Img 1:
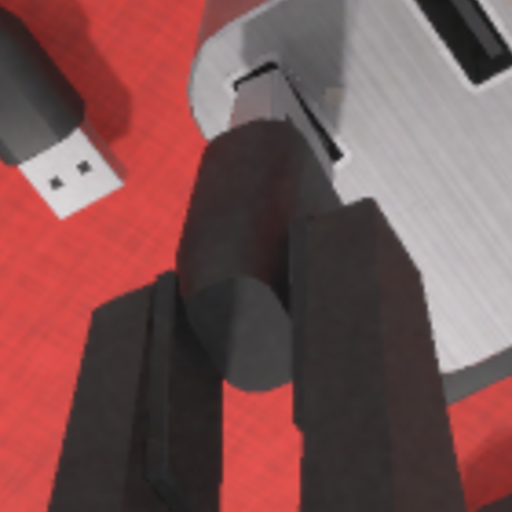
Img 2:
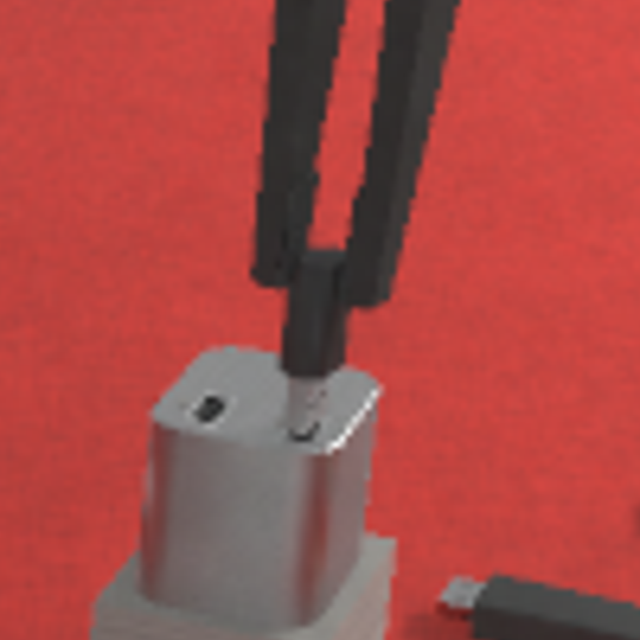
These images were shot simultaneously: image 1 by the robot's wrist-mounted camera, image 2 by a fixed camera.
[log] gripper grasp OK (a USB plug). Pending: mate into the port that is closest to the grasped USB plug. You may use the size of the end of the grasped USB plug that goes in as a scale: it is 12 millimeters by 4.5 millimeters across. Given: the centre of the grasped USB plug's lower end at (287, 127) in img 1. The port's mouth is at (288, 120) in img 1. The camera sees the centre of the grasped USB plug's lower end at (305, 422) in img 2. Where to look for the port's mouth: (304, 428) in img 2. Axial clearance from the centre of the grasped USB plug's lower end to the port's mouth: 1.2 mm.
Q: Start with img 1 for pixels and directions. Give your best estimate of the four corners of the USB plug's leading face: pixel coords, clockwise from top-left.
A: (236, 84), (279, 66), (336, 169), (294, 186)
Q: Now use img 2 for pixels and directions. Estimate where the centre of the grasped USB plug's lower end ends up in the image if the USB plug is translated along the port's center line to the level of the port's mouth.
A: (304, 428)
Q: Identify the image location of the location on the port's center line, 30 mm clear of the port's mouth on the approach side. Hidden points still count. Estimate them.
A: (320, 284)
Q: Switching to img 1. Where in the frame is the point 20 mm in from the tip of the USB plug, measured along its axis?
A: (266, 237)
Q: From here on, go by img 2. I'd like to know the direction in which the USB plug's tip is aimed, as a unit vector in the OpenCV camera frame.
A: [-0.13, 0.95, 0.29]
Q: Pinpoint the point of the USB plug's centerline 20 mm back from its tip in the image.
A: (316, 328)
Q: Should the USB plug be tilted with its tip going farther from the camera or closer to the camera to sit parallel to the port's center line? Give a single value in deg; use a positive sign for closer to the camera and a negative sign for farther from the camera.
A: +2
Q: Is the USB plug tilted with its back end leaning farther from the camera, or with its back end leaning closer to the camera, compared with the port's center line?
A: Closer
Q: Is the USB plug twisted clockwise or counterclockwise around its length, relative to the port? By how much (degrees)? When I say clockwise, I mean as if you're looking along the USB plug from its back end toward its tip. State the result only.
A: 7 degrees clockwise
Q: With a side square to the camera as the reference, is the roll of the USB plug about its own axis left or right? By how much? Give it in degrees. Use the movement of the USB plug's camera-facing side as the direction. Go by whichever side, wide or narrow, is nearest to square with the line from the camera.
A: Unclear from this view: probably between 62 degrees left and 13 degrees left. A closer look or another angle would help.
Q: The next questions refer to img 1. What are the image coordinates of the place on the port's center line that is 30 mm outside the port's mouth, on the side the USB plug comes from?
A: (265, 297)
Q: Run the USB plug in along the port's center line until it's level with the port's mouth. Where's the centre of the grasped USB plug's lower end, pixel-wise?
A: (288, 120)
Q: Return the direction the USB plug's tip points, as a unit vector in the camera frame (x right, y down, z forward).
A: [0.10, -0.48, 0.87]
